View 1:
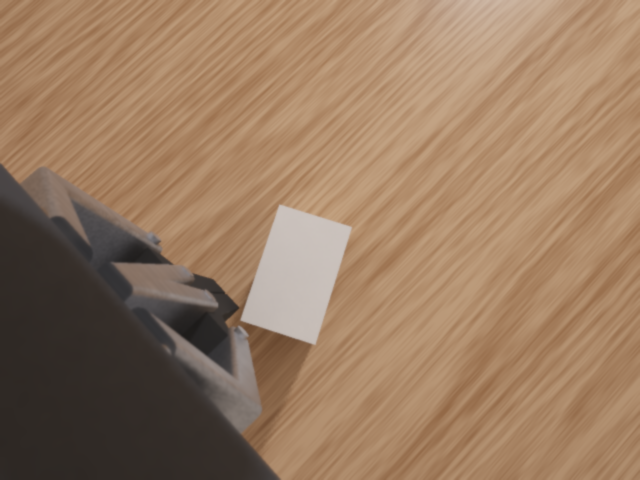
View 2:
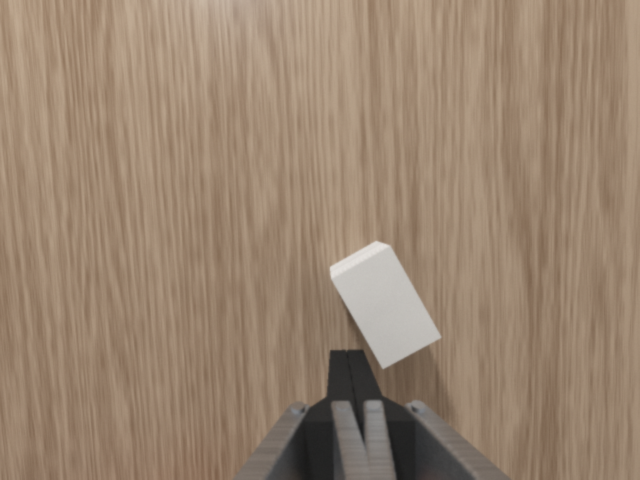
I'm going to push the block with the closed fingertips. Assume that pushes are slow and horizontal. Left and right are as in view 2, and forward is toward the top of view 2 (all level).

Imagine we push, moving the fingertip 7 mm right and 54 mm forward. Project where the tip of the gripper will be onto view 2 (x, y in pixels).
[361, 267]

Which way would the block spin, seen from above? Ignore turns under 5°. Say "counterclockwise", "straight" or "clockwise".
clockwise

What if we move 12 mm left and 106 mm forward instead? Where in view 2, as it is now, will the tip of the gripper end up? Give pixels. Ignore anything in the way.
[323, 162]

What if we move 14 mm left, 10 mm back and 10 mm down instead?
[320, 379]
